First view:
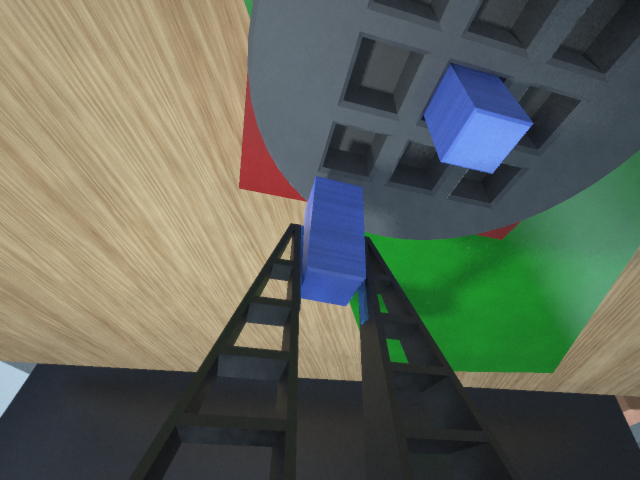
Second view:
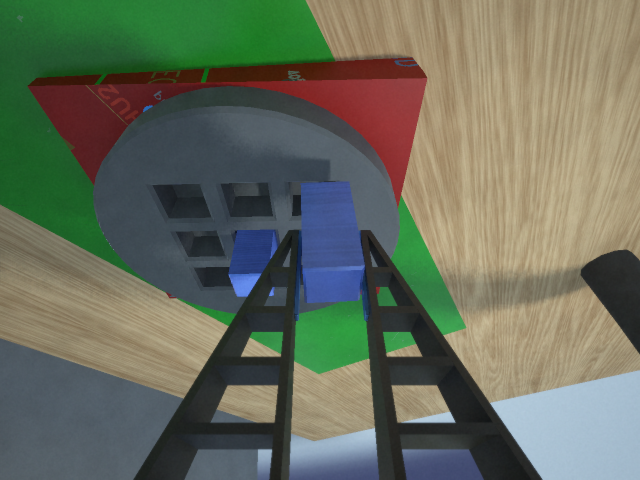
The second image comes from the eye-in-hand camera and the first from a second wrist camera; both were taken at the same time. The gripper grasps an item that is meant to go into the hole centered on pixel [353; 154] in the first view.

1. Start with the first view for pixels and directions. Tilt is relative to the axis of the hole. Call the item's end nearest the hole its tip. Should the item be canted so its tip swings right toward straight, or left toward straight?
Left

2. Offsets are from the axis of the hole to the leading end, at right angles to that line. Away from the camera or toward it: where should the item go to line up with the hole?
Toward it
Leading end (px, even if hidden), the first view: (332, 197)
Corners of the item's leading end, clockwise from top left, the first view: (317, 176), (359, 186), (346, 215), (307, 206)
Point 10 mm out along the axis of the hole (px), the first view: (354, 168)
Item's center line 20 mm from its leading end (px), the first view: (331, 230)
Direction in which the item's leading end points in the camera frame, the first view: [0.06, -0.77, 0.63]
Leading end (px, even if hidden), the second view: (324, 199)
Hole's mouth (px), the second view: (312, 201)
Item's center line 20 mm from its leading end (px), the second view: (327, 230)
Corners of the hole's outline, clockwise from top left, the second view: (288, 184), (335, 183), (334, 217), (291, 218)
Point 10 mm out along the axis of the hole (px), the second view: (312, 215)
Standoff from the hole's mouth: 14.7 mm
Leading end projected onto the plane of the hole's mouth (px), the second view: (323, 179)
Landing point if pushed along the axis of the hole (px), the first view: (332, 176)

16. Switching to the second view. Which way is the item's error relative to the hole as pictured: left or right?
Right

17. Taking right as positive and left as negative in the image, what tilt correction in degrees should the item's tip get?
2°

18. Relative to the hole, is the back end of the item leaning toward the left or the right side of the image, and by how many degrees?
Toward the right side, 2 degrees
